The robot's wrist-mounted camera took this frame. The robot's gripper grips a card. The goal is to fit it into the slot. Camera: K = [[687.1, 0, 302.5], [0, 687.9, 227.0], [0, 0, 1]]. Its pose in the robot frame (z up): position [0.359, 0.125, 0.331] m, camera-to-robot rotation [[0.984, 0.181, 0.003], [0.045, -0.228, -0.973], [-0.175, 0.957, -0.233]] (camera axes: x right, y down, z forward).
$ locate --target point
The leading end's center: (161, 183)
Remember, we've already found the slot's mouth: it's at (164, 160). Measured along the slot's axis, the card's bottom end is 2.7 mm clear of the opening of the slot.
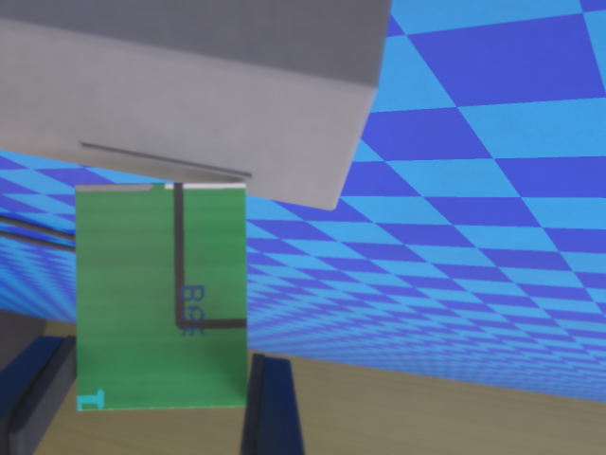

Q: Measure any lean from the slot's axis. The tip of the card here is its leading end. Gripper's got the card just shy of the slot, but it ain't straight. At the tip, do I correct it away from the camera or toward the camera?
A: Away
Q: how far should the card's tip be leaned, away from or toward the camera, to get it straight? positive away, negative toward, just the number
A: +11°
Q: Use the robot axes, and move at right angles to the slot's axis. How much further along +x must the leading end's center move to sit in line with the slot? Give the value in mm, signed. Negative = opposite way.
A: 0.2
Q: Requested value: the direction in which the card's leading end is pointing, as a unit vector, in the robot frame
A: [-0.19, 0.22, -0.96]
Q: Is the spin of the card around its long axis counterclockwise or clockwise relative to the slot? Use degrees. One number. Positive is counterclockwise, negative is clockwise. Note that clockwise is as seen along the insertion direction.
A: -1
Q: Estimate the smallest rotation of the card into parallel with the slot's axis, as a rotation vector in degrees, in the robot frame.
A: [-13, -11, 0]
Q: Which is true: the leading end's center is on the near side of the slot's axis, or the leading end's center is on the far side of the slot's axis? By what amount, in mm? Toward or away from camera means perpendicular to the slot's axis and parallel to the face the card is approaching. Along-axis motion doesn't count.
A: 2.6 mm to the far side
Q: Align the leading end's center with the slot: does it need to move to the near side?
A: yes
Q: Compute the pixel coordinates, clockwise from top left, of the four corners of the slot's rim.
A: (76, 141), (250, 173), (250, 179), (81, 147)
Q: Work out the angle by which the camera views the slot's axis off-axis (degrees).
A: 74
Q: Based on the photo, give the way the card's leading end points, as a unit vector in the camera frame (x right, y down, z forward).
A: [-0.01, -1.00, 0.00]
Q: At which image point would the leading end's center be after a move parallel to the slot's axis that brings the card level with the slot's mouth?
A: (165, 166)
